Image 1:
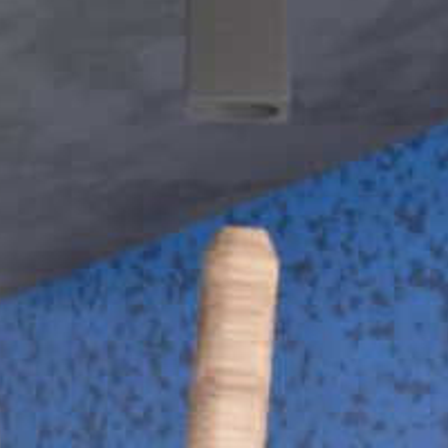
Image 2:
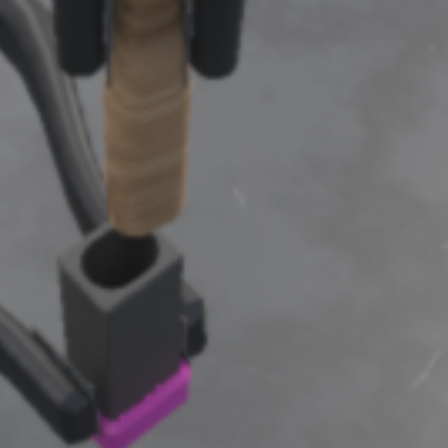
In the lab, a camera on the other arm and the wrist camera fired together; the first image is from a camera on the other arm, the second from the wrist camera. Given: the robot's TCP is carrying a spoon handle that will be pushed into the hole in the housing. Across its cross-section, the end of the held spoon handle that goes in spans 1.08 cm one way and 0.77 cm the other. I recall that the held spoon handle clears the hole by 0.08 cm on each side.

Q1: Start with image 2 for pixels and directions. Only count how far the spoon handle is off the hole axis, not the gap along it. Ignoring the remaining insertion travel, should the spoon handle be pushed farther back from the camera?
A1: Yes.
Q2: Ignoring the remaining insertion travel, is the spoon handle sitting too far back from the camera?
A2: No.
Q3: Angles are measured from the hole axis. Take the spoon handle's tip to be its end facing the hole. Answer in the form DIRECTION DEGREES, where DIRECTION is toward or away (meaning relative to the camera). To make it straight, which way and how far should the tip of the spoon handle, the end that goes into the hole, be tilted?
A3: toward 8.9
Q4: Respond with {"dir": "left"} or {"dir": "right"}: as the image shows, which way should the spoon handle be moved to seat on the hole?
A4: {"dir": "left"}
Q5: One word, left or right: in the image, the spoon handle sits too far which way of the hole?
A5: right
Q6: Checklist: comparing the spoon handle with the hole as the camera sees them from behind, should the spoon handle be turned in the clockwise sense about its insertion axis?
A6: No
